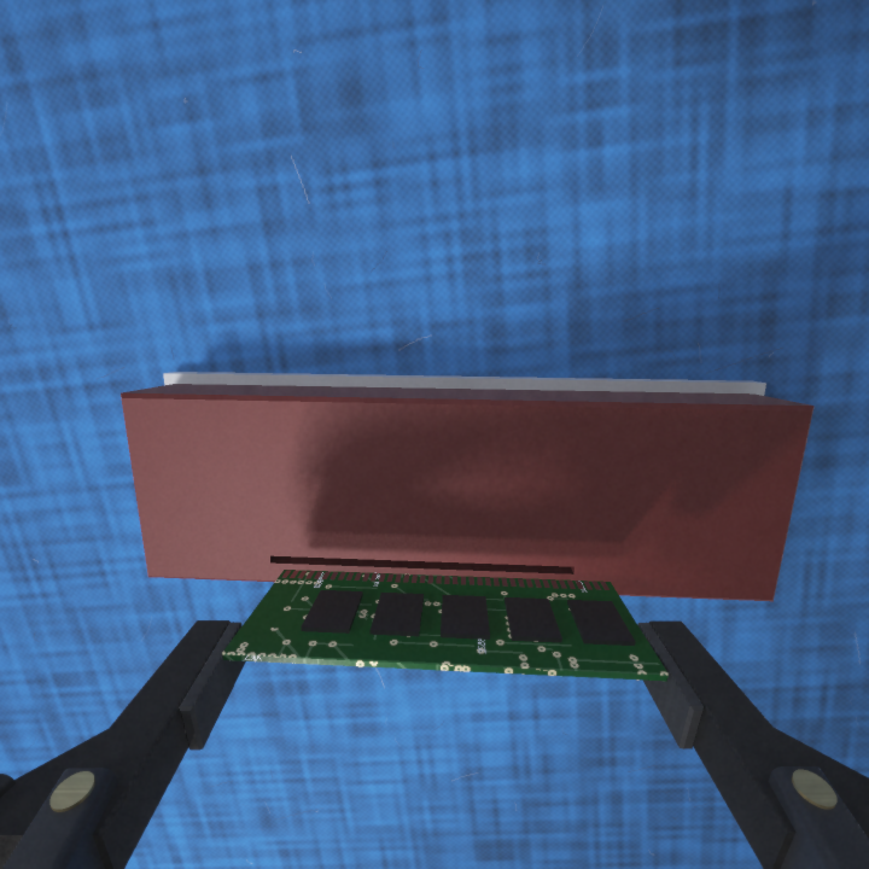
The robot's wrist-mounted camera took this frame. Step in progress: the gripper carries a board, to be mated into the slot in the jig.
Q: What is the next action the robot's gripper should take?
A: Move the board 6.7 mm left and 1.6 mm away from the camera. Then push it straight in.
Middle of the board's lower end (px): [444, 577]
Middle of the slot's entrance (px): [419, 564]
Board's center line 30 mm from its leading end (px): [439, 667]
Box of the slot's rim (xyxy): [274, 556, 569, 574]
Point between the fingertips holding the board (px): [440, 639]
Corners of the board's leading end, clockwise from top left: [291, 569], [602, 580], [601, 586], [292, 575]
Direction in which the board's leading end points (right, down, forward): [0.05, -0.22, 0.97]
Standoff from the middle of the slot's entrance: 7.7 mm
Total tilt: 0°
